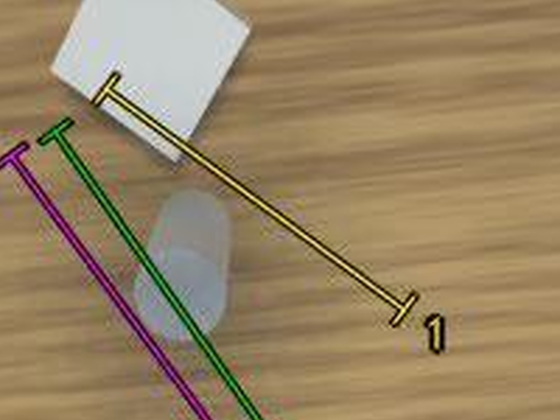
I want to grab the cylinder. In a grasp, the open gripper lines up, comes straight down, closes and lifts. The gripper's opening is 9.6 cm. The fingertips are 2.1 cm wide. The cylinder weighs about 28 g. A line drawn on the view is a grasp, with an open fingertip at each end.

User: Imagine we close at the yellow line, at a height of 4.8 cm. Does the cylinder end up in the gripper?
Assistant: No.
